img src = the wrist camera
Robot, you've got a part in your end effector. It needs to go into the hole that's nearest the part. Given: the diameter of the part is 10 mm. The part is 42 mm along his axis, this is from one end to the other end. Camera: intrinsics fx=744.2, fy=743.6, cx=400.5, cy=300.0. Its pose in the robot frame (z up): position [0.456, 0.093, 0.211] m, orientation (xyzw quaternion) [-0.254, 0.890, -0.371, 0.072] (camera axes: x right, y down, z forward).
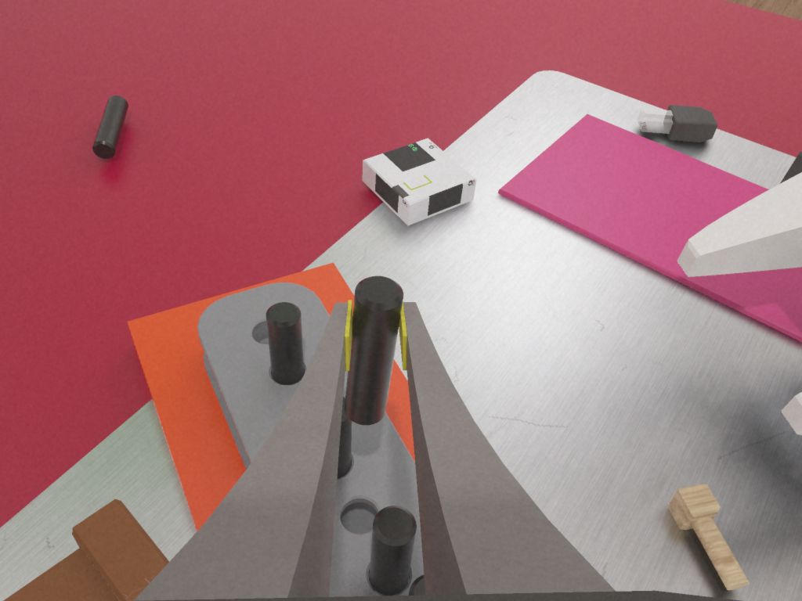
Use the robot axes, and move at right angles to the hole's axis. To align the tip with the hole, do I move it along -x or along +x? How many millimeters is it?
4.5 mm -x
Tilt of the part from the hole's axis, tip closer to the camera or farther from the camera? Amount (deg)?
0°
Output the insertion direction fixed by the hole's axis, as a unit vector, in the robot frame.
[0.00, 0.00, -1.00]
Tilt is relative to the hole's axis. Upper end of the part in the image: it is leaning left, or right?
right
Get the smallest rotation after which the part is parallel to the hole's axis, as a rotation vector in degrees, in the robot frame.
[-1, 2, 0]
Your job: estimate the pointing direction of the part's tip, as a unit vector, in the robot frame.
[0.04, 0.03, -1.00]
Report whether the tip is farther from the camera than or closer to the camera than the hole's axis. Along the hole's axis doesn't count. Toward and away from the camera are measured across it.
farther
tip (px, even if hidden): (364, 410)
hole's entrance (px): (359, 514)
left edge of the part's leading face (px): (348, 409)
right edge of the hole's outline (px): (379, 515)
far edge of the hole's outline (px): (360, 497)
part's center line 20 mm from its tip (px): (371, 358)
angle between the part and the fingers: 62°
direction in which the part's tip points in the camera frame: [-0.11, 0.70, 0.71]
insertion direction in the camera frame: [-0.06, 0.70, 0.71]
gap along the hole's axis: 34.5 mm
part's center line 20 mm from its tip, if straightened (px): (367, 357)
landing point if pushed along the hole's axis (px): (361, 484)
